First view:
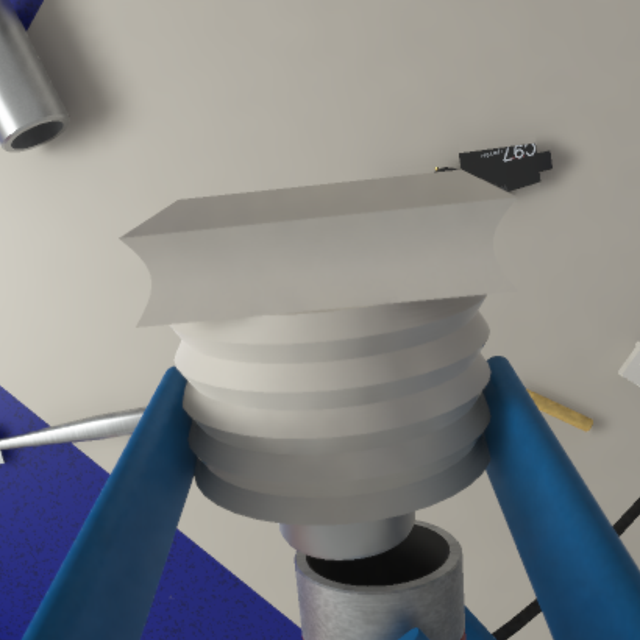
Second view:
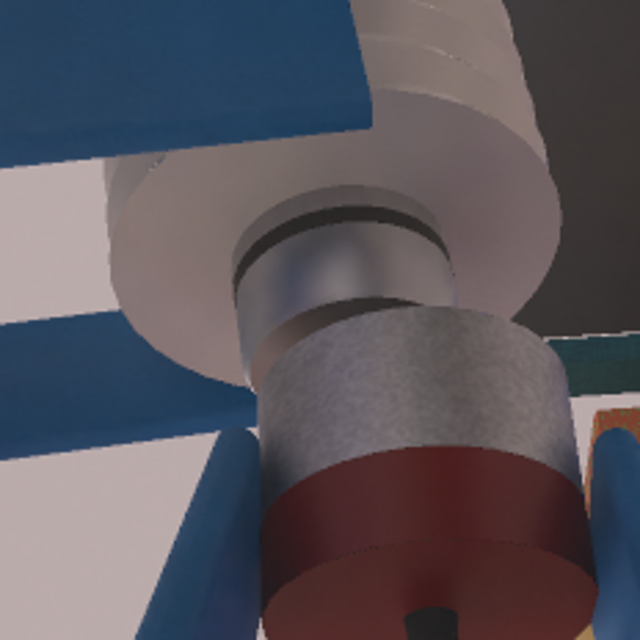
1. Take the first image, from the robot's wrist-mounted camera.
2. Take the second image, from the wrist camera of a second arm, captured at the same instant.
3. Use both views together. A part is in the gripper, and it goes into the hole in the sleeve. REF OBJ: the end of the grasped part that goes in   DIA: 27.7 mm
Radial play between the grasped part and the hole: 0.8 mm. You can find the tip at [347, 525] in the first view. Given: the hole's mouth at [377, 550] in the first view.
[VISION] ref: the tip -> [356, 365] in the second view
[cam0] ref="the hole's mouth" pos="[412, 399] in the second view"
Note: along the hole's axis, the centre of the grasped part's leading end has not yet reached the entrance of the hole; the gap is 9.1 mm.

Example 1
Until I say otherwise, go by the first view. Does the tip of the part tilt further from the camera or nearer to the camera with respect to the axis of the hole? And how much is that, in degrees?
further, 5°
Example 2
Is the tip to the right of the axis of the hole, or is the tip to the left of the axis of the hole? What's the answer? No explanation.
left
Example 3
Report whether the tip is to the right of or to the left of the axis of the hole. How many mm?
left, 5.8 mm
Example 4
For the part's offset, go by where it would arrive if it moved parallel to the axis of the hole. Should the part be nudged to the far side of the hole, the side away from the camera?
Yes
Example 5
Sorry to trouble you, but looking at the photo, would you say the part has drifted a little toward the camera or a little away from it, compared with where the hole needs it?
toward
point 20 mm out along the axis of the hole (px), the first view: [370, 463]
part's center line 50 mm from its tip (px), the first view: [324, 283]
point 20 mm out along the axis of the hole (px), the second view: [400, 264]
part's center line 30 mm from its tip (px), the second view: [325, 183]
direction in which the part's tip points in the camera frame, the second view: [0.15, 0.86, -0.49]
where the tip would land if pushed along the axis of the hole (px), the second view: [360, 428]
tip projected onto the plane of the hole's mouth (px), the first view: [350, 565]
